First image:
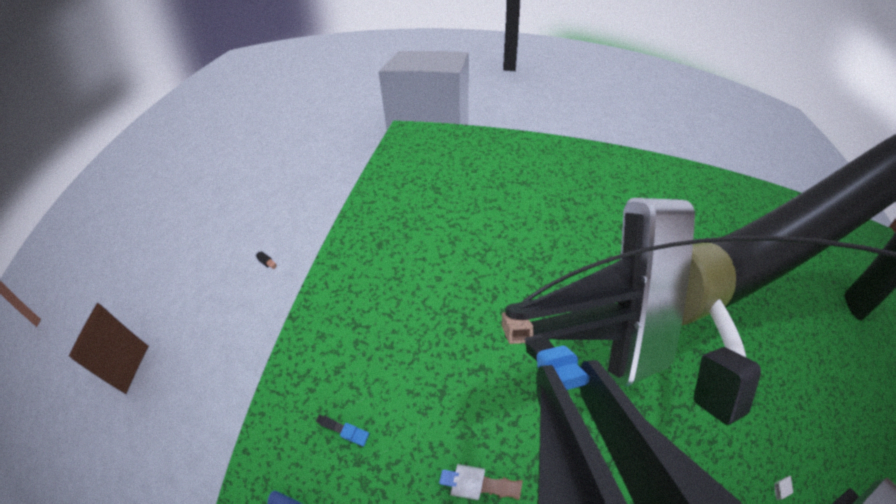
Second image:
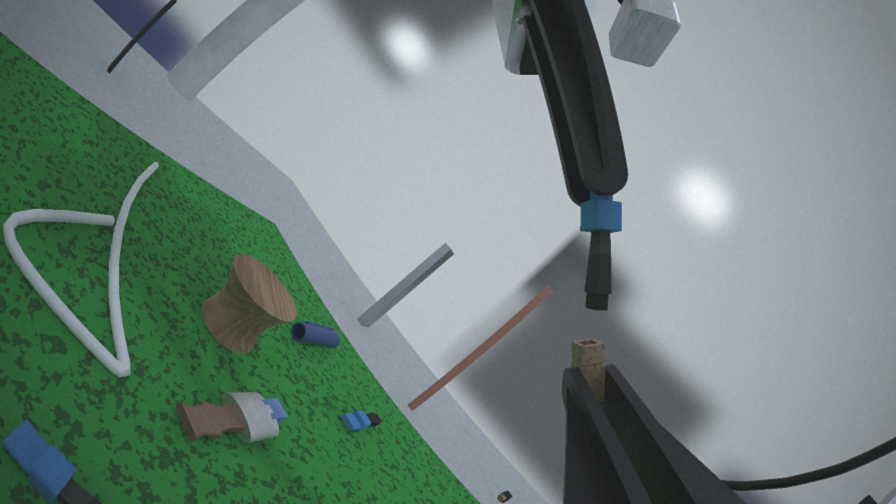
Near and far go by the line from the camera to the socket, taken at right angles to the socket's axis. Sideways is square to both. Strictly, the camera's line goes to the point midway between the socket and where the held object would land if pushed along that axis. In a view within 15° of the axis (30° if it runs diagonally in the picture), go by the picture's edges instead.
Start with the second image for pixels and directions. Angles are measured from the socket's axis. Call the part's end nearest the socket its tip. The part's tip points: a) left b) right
a
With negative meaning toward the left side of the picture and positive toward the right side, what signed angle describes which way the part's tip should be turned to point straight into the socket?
+7°
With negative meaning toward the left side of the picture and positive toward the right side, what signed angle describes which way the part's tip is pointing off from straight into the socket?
-7°
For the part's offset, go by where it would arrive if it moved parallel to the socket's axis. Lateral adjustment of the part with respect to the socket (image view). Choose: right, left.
Left
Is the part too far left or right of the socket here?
right
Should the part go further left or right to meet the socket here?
left
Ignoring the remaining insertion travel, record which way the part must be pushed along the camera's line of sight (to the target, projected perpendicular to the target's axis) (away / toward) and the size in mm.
Away, 2.0 mm
